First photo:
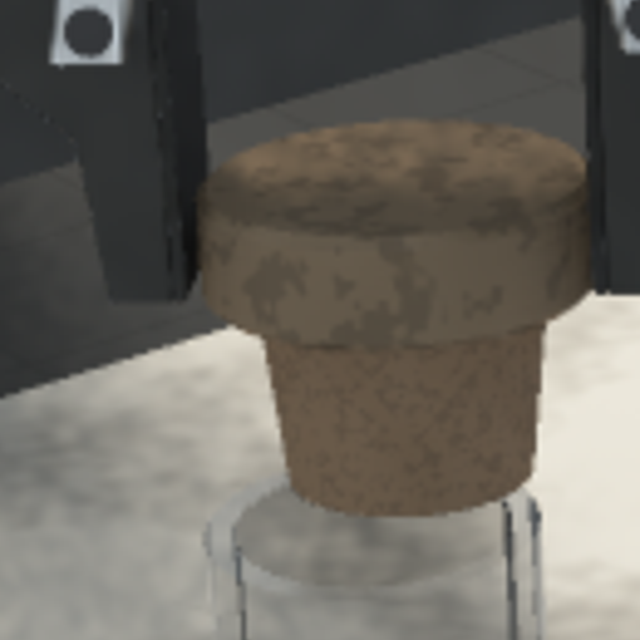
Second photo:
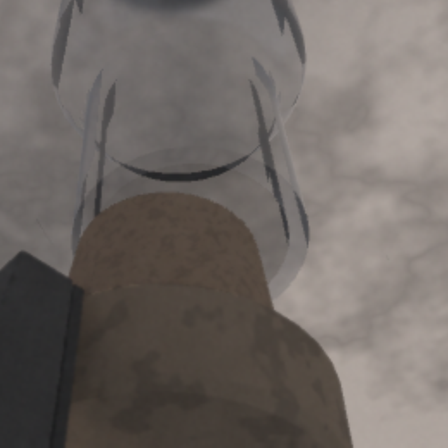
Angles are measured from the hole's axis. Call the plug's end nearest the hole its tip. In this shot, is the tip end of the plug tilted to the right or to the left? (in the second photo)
It's tilted to the right.
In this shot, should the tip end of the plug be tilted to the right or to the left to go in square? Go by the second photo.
It should be tilted to the left.
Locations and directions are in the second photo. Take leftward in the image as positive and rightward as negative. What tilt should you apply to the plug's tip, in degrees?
2°
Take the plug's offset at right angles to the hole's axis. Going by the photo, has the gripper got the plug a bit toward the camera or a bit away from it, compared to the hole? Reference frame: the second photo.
A bit toward the camera, 2.5 mm.
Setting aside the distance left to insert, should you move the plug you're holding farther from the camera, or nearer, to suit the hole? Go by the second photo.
Farther
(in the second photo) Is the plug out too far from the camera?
No
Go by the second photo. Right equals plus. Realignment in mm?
3.1 mm
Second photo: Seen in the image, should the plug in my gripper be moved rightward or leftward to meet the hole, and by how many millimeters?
Rightward, 3.1 mm
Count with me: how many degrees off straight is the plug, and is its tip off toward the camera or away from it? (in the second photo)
2 degrees, toward the camera.
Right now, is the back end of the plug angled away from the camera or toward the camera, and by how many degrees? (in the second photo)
Away from the camera, 2 degrees
